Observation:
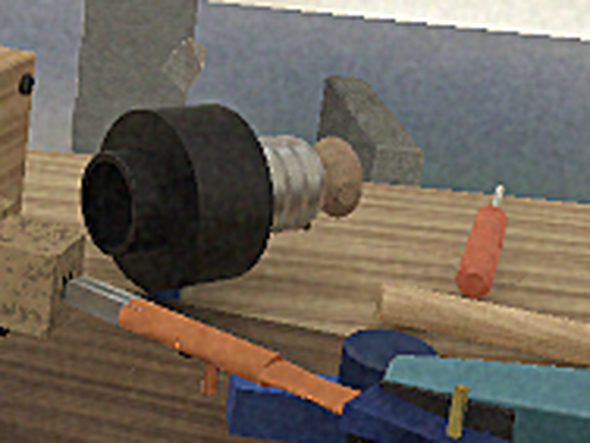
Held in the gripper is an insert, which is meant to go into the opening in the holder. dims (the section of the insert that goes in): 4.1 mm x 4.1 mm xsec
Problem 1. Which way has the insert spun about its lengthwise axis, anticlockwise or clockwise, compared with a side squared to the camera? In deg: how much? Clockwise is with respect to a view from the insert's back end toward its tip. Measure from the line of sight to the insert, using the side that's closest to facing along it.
Unclear from this view: probably between 17° anticlockwise and 76° anticlockwise. A closer look or another angle would help.
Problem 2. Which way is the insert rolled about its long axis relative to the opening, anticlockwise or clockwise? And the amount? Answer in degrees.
Hard to tell from this view: somewhere between 30° clockwise and 29° anticlockwise. A closer look or another angle would help.
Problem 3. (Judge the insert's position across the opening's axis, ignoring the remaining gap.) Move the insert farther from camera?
Yes
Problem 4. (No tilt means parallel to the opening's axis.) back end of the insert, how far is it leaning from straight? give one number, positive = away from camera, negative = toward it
-18°
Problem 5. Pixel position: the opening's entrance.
(67, 284)
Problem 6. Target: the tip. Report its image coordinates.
(69, 286)
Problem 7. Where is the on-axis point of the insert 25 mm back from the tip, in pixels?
(189, 336)
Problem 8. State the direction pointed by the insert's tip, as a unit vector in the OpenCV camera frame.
[-0.75, -0.20, 0.63]
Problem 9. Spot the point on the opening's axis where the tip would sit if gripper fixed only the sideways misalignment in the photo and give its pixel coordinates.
(75, 286)
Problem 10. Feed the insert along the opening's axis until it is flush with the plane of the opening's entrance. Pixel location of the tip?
(61, 284)
